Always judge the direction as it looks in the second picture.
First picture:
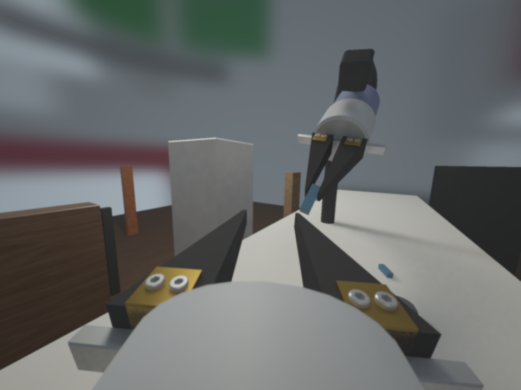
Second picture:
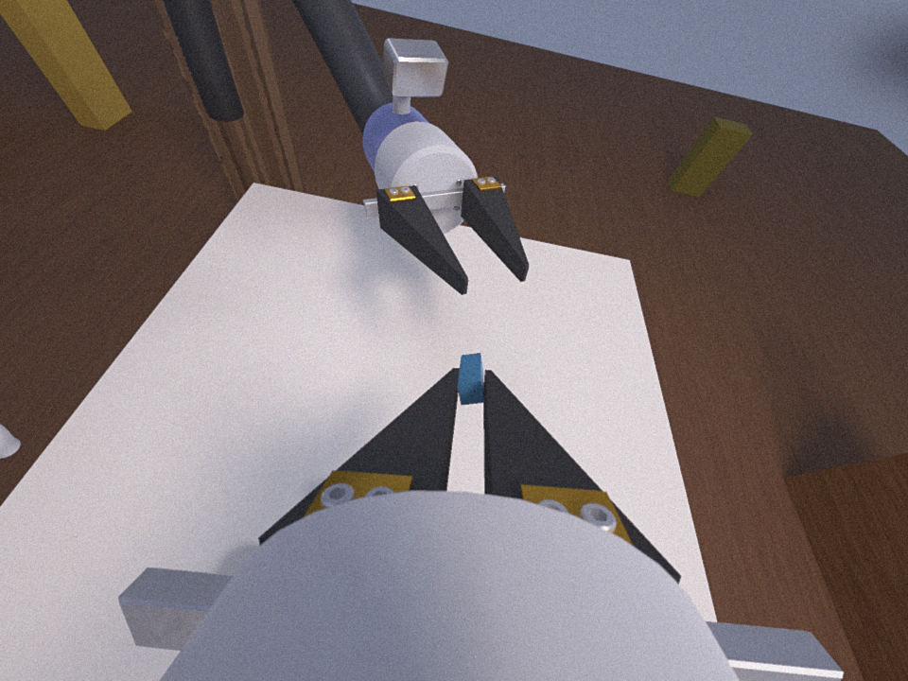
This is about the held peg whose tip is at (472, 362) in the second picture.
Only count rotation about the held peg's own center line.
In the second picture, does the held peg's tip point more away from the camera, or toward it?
away

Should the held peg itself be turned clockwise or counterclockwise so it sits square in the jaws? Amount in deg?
clockwise, 11 degrees
